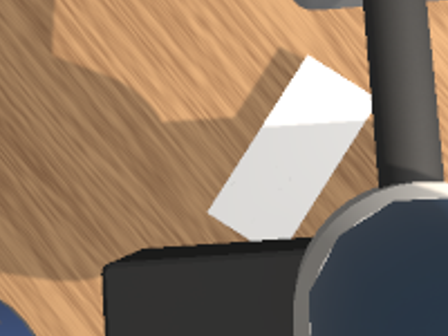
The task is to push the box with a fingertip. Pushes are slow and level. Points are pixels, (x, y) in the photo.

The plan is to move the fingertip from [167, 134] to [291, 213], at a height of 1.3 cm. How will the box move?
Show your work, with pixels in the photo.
In the photo, it goes mostly right.
The center of mass is at [293, 156].
The push's line passes below the center of mass.
Pushing right, below the center of mass, turns it counterclockwise.
Answer: It slides, and turns counterclockwise by about 50° (seen from above).
